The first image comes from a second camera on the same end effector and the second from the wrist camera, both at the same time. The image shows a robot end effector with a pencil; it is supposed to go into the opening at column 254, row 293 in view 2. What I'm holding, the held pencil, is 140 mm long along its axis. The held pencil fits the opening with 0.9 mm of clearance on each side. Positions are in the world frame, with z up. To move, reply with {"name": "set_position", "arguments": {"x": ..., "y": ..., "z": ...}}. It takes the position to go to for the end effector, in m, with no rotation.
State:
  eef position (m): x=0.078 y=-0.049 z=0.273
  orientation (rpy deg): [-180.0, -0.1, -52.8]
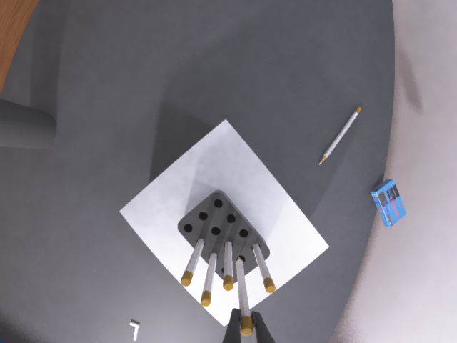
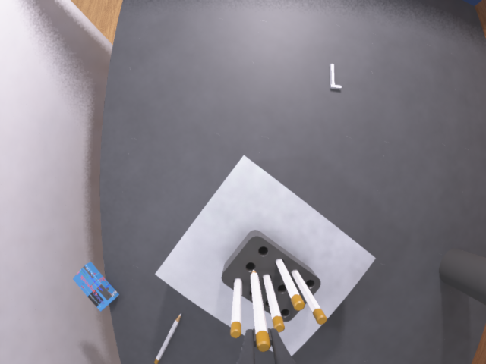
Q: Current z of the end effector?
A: 0.273
